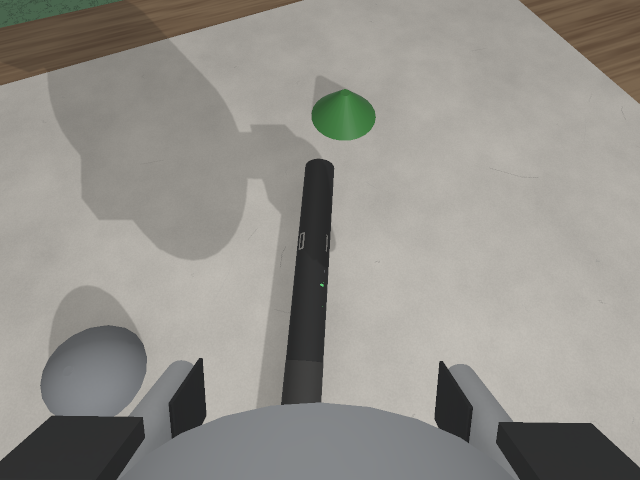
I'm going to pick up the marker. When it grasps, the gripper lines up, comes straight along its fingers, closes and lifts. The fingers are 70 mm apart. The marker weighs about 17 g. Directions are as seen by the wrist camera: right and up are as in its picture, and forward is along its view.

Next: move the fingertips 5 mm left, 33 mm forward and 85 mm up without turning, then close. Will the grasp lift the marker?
No

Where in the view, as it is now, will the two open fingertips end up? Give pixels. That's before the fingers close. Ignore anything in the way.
(221, 140) and (393, 141)
